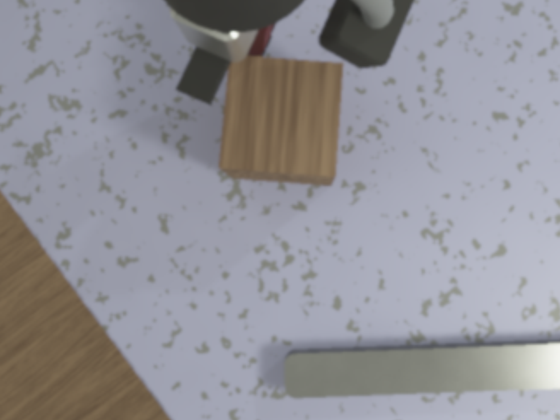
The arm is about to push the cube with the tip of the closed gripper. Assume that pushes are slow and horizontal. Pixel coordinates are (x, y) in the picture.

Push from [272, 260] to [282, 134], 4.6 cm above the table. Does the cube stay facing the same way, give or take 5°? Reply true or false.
true

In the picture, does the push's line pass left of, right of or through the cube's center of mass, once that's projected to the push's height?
Through it

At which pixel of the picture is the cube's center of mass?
[284, 125]

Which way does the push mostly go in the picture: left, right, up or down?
up
